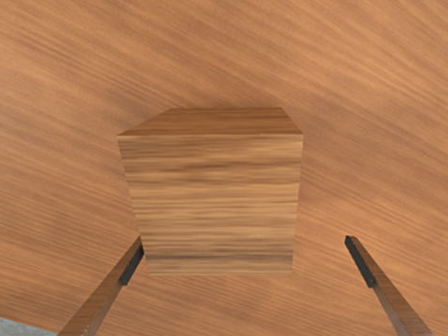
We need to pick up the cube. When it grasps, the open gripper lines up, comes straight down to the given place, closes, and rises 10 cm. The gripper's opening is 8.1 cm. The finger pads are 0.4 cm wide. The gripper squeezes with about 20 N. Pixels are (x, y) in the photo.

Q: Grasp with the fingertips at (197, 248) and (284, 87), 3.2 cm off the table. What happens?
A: It's held firmly, and lifts cleanly.
